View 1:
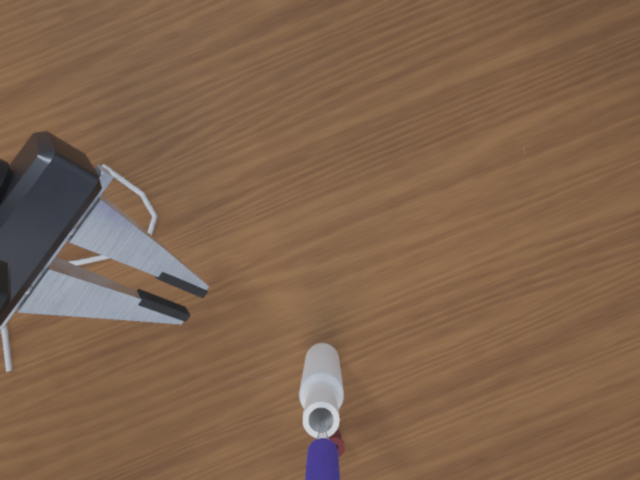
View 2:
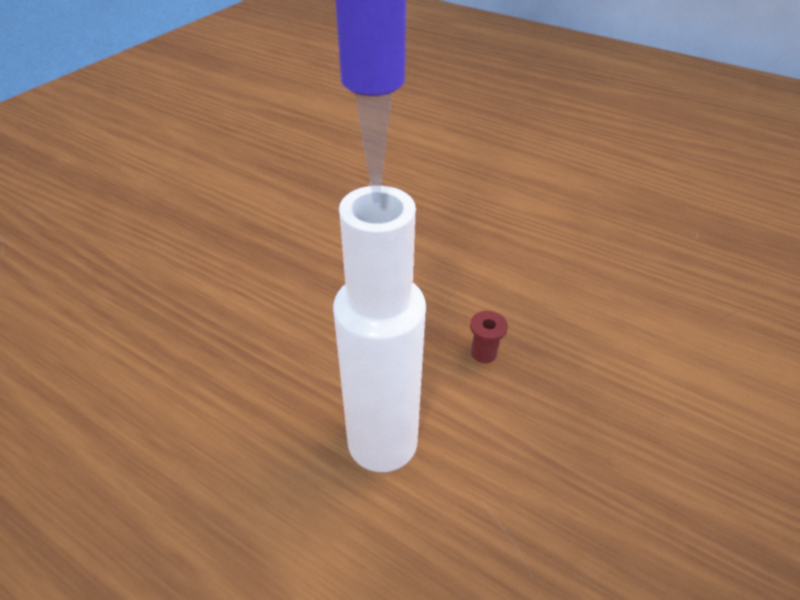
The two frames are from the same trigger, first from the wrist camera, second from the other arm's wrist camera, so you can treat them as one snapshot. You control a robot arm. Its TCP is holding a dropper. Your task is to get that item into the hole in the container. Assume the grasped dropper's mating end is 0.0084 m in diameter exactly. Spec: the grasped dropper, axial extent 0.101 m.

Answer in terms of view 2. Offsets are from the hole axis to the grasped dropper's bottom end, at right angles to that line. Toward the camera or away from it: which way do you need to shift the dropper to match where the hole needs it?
Toward

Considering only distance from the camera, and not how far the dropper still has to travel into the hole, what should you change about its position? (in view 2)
Move it closer to the camera

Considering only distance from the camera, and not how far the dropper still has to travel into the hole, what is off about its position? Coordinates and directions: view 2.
It is too far from the camera
